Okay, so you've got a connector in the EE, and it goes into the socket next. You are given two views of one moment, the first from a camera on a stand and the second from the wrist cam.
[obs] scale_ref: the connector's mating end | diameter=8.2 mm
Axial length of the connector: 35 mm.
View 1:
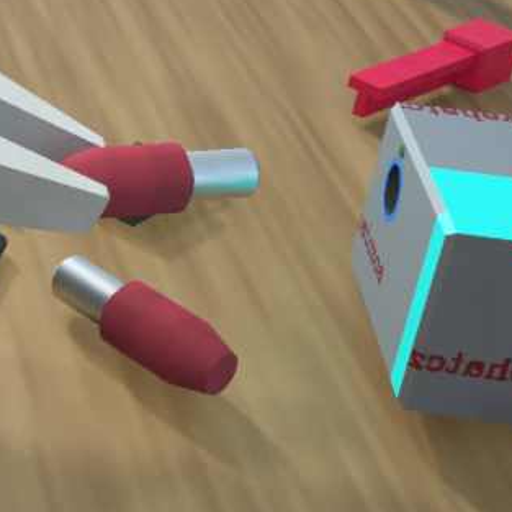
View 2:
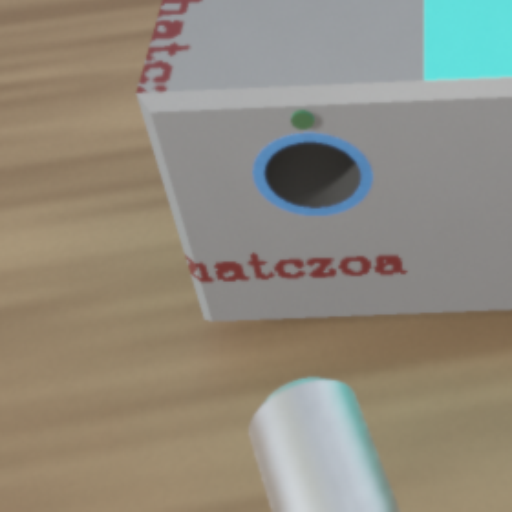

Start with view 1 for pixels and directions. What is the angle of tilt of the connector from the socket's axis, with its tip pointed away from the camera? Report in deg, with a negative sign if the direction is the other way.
+18

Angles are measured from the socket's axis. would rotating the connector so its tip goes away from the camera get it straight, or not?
no

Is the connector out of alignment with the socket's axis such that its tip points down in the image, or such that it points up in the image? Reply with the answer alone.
Up

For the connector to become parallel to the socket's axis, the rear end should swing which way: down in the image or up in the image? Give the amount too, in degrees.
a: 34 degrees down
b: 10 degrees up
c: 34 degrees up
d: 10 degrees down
b

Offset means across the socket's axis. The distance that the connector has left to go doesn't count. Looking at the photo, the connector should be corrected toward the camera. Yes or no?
No
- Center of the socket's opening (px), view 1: (392, 189)
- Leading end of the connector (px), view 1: (251, 172)
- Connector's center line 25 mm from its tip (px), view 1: (114, 181)
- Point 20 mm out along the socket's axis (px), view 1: (272, 174)
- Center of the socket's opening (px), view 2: (312, 175)
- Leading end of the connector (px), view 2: (298, 402)
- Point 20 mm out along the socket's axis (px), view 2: (294, 363)
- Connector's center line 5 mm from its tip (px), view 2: (317, 459)
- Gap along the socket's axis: 23.6 mm
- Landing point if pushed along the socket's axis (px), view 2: (319, 174)
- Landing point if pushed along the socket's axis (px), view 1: (393, 190)
